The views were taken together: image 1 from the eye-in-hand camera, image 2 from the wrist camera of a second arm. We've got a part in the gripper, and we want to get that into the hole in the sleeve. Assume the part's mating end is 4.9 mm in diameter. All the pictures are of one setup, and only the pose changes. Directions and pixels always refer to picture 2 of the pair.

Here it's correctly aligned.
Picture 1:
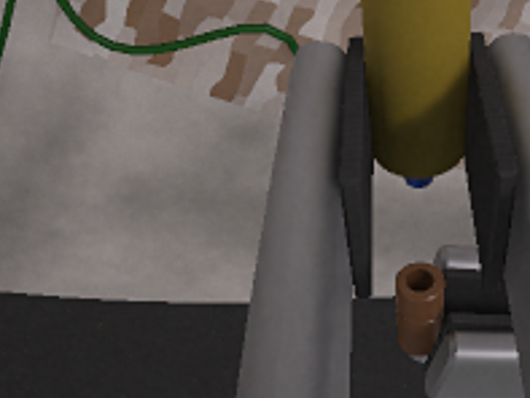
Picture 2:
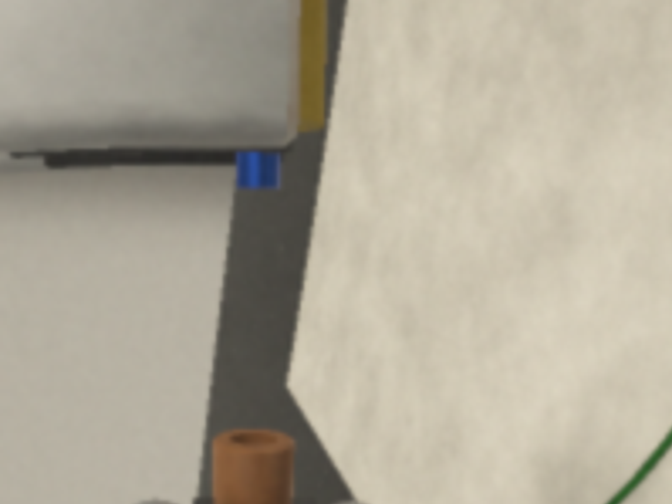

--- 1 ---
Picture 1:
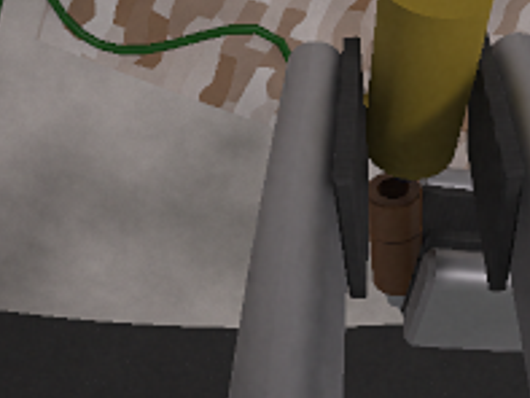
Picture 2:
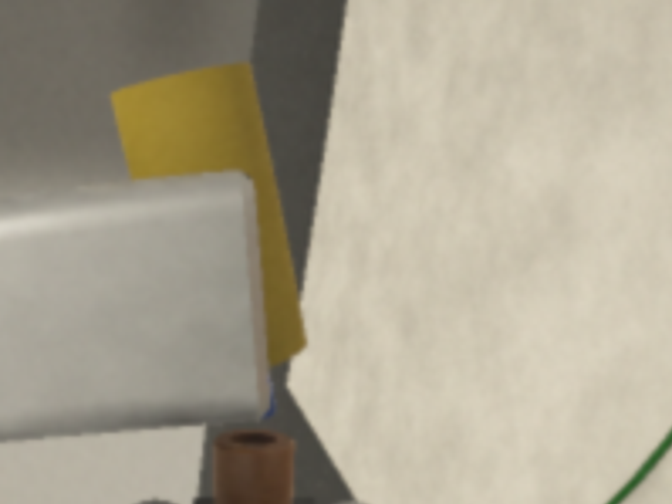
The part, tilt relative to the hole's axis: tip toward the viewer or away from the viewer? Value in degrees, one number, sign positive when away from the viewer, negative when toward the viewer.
8
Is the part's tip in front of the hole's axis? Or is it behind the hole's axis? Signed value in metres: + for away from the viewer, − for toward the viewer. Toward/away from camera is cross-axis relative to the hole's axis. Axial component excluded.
-0.002
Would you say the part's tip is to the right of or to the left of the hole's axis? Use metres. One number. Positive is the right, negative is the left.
0.000
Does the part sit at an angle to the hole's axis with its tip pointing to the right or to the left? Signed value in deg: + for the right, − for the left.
12
